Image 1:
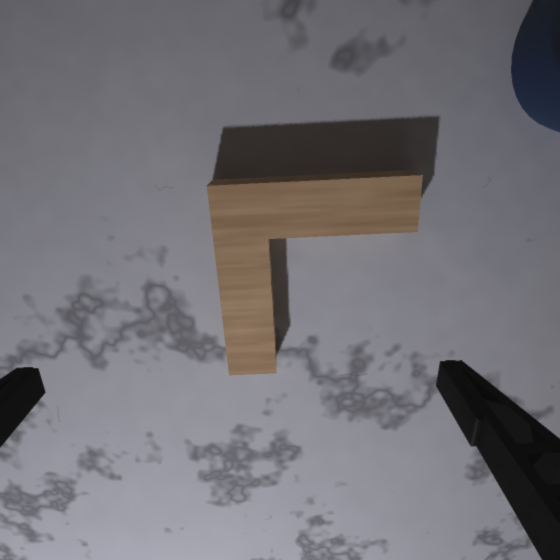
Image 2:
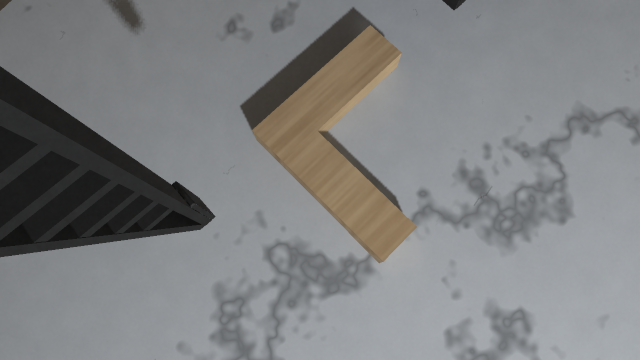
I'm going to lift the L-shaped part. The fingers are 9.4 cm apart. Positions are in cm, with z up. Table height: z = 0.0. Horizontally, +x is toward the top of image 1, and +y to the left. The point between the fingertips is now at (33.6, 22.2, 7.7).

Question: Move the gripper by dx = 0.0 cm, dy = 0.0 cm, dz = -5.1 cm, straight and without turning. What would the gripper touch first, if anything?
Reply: Nothing

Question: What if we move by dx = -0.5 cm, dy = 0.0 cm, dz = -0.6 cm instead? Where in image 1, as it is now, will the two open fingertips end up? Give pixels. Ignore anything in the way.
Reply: (59, 380) and (426, 374)

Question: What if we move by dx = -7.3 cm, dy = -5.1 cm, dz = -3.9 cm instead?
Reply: (266, 470) and (501, 466)
